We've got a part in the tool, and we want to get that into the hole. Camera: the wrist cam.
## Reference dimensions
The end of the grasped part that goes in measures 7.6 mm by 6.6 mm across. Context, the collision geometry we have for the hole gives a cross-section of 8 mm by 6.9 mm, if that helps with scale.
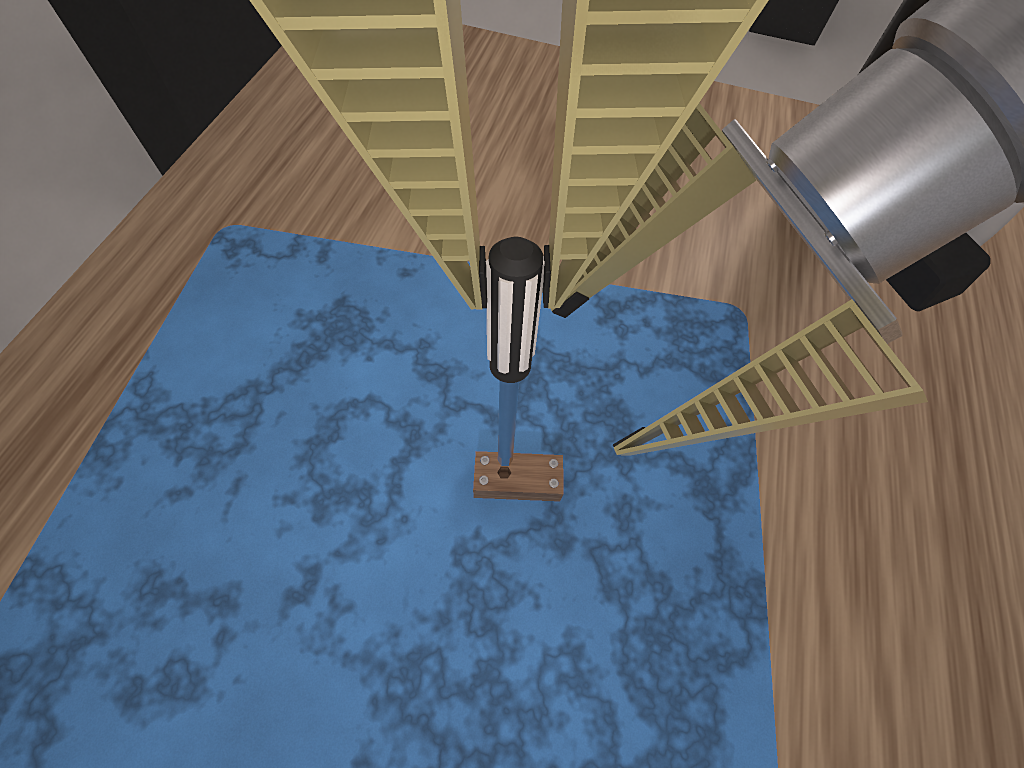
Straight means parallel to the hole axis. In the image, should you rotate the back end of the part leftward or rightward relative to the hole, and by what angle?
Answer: Rightward, 2°
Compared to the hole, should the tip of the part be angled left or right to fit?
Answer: Left.
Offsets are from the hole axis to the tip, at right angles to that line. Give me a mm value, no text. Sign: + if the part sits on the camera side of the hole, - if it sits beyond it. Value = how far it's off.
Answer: 3
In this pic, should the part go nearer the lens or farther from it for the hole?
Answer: Farther
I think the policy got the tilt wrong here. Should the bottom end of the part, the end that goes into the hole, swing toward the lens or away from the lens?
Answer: away
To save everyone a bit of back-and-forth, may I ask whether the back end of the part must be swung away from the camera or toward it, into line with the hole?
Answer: Toward
